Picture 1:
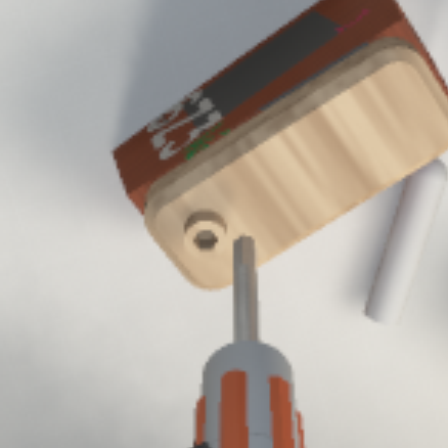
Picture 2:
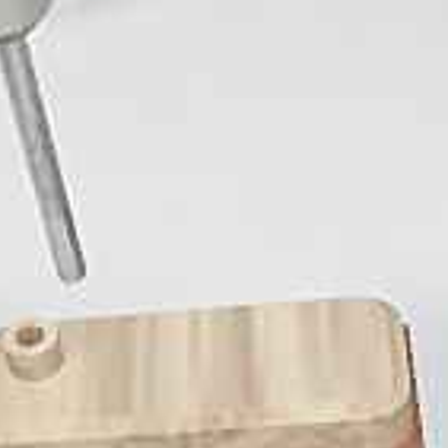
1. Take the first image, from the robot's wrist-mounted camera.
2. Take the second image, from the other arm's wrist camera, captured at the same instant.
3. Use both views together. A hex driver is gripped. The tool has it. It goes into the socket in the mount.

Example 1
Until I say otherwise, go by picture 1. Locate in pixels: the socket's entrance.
(205, 240)
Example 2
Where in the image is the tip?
(244, 244)
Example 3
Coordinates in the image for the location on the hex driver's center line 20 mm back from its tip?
(246, 309)
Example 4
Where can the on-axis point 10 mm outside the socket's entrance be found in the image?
(206, 269)
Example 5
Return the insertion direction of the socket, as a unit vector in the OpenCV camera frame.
[-0.14, -0.48, 0.86]
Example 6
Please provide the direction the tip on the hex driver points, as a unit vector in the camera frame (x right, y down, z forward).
[-0.10, -0.49, 0.87]
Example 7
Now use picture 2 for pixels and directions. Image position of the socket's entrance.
(30, 336)
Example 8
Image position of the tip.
(73, 276)
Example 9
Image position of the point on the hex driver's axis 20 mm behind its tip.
(36, 139)
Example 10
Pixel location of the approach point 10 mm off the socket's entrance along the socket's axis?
(14, 274)
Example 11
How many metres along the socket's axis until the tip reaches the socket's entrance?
0.009 m
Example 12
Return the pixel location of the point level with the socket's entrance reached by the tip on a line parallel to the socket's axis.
(86, 333)
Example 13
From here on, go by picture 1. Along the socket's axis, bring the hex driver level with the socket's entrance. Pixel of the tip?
(242, 218)
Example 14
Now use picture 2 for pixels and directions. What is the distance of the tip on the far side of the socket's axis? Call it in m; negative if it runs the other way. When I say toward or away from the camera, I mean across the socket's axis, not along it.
-0.002
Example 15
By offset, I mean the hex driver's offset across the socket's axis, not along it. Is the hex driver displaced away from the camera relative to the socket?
No
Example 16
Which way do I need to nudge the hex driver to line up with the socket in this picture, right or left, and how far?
Left, 7 mm
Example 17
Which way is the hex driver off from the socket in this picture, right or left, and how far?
Right, 7 mm
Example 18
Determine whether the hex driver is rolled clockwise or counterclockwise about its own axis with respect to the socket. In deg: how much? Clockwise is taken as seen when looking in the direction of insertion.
Unclear from this view: somewhere between 39° clockwise and 4° clockwise. A closer look or another angle would help.
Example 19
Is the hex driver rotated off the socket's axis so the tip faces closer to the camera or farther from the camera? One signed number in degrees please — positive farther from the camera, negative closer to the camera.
-2
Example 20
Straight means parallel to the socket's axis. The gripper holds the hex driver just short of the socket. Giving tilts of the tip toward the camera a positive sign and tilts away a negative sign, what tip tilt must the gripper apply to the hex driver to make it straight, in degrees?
-2°
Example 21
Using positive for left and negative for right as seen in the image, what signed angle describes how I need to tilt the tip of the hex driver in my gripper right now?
2°
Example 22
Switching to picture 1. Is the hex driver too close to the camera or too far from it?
Too close
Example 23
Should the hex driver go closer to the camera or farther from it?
Farther
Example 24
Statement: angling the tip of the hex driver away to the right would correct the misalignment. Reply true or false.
false
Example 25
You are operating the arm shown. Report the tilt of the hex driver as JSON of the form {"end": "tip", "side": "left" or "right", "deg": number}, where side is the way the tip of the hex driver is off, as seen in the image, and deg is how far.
{"end": "tip", "side": "right", "deg": 2}
